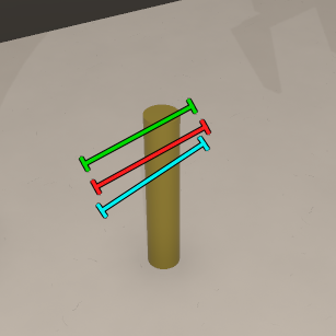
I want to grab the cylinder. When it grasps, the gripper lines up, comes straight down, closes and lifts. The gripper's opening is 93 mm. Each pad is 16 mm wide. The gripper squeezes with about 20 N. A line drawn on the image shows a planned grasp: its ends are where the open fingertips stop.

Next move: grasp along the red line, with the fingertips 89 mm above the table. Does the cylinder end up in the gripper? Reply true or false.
true
